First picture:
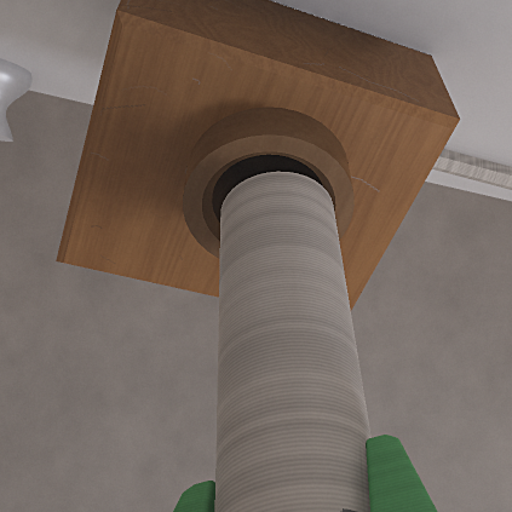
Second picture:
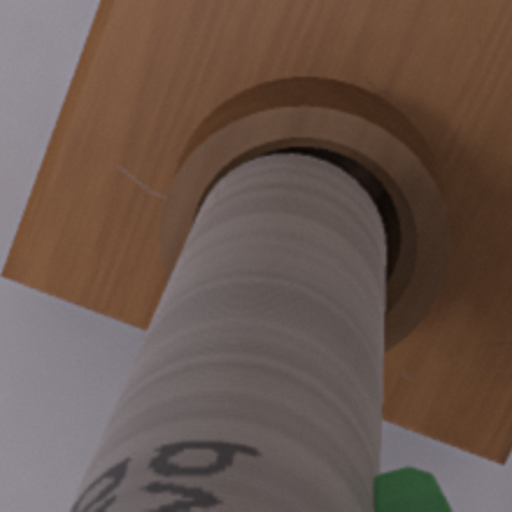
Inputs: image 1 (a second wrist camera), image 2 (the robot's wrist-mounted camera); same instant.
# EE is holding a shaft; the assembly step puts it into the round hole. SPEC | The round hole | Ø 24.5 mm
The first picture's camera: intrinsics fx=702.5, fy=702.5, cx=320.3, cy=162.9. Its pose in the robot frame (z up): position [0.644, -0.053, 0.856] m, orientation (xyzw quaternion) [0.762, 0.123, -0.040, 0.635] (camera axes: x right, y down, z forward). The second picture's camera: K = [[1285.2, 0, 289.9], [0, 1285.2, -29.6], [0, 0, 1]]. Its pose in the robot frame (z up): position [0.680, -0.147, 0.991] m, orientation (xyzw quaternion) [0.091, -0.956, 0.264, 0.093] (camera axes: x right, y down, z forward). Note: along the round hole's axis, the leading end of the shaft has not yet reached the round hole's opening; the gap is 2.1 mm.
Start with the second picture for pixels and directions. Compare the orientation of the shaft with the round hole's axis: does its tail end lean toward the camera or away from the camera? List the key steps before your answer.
If it were straight, the shaft would be seen about 27° from end-on
It's seen about 22° from end-on
Its tail end leans 27 - 22 = 5° toward the camera, so its tip points away from the camera
So: toward
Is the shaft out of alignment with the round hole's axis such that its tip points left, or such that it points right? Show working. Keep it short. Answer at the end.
Tip at x=289, y=246
50 mm back along its center line: x=240, y=466
If it were straight, that would be at x=257, y=510
The difference has a component of 21.1 px left
At about 11.63 px/mm, that's 21.1 / 11.63 = 1.8 mm
Its tail end leans asin(1.8 / 50) = 2° that way, so its tip points right
So: right
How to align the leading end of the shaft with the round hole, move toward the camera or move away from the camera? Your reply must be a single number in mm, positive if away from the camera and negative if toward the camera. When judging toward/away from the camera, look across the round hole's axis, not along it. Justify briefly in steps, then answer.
The second picture: tip at x=289, y=246, round hole at x=304, y=243
The first picture: tip at x=277, y=214, round hole at x=269, y=207
Let g be the gap along the axis, d the offset away from the second picture's camera, and s the offset to the right in the second picture
s ≈ -1.8 mm
In the second picture it looks 0.6 mm out along the axis: 0.44 g + 0.9 d + 0.01 s = 0.6
In the first picture it looks 1.6 mm out along the axis: 0.62 g - 0.79 d - 0.06 s = 1.6
Solving: g = 2.0 mm, d = -0.3 mm
So: 0.3
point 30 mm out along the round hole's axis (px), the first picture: x=270, y=311
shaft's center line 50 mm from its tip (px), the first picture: x=293, y=434
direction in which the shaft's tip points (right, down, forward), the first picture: [-0.10, -0.63, 0.77]
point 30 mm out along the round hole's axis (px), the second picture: x=291, y=375
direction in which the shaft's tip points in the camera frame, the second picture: [0.08, -0.16, 0.98]
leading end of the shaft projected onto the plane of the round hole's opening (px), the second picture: x=290, y=239
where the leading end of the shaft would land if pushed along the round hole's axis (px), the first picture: x=277, y=208
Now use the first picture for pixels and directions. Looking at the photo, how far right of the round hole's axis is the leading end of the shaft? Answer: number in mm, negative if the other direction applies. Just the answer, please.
1.7
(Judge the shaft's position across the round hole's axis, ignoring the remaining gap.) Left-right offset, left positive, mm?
-1.7 mm
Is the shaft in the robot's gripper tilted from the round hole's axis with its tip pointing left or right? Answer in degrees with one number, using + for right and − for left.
-2
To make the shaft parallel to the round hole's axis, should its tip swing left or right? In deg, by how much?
right, 2°
